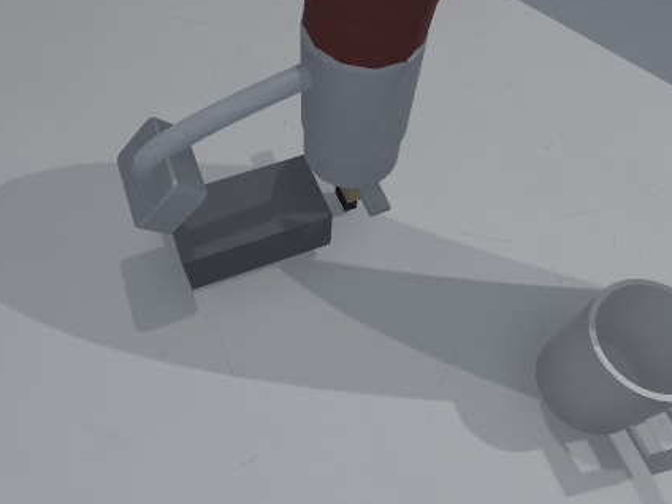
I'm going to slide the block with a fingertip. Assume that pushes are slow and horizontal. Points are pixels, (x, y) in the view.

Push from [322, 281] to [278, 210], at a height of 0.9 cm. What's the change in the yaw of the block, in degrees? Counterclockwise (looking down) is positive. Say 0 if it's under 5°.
45
